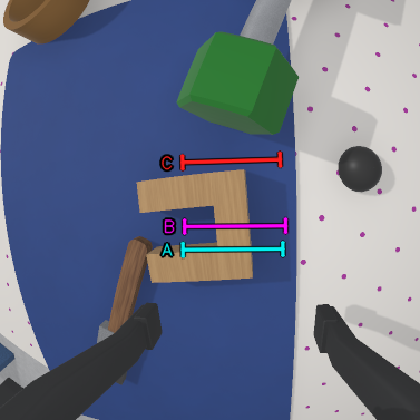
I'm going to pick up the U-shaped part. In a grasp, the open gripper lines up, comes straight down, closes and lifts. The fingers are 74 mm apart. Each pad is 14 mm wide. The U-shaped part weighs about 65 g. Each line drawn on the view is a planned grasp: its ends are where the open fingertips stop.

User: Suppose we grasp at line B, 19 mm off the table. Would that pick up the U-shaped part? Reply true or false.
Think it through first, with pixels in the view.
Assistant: Open fingertips: (184, 226) and (285, 225)
Way in: clear.
The fingers overlap it by 5 mm from their tips.
Width at the pads: 23 mm
Once gripped, the pads press on it head-on.
Weight: about 65 g
Center of mass: (202, 226), 24 mm horizontally from the middle of where it's gripped
The pads can hold that.
Answer: true
